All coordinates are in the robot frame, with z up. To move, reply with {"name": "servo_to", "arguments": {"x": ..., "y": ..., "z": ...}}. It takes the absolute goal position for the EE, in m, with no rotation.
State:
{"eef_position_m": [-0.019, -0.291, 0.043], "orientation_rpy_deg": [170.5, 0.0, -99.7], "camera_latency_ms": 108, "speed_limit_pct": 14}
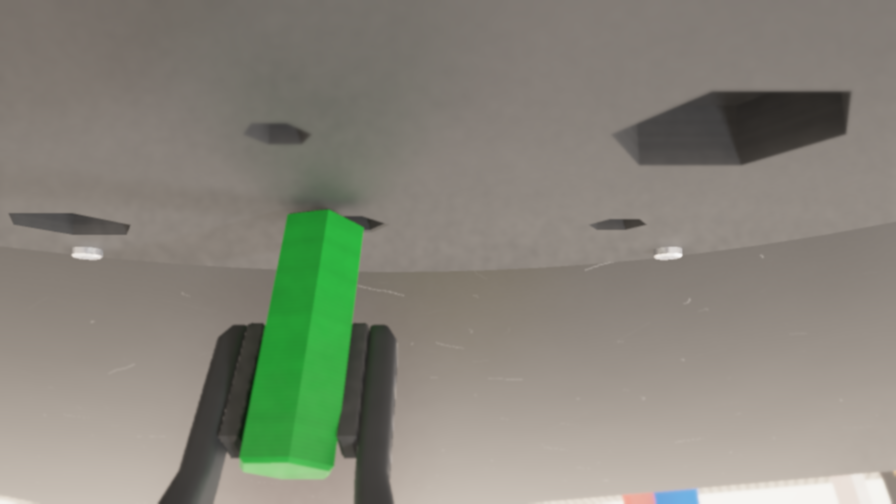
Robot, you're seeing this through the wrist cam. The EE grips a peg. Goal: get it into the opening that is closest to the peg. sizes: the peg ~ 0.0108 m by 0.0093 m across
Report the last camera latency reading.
108 ms
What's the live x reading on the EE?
-0.019 m
